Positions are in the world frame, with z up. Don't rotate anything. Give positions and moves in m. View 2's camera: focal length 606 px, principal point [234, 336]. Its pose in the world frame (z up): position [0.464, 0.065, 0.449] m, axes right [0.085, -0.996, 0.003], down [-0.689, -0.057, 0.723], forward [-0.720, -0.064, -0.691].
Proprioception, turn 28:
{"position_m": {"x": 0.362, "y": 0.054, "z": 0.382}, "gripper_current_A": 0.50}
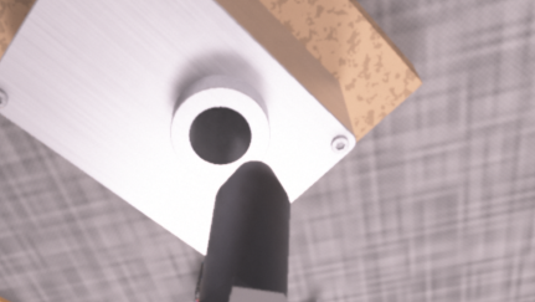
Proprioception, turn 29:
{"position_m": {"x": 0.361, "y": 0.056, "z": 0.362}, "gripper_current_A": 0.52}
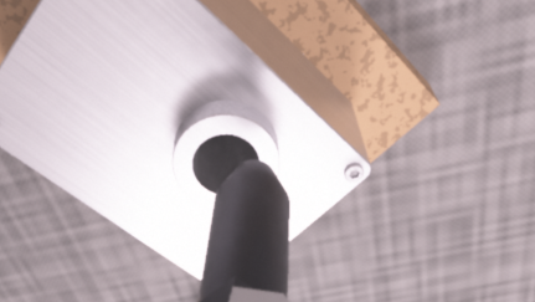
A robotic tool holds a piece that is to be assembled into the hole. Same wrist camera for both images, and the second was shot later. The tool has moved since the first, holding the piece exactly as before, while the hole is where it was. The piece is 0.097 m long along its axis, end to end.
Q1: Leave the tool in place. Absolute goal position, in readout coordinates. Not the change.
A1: {"x": 0.361, "y": 0.056, "z": 0.362}
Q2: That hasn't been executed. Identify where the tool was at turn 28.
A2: {"x": 0.362, "y": 0.054, "z": 0.382}
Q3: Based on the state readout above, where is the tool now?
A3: {"x": 0.361, "y": 0.056, "z": 0.362}
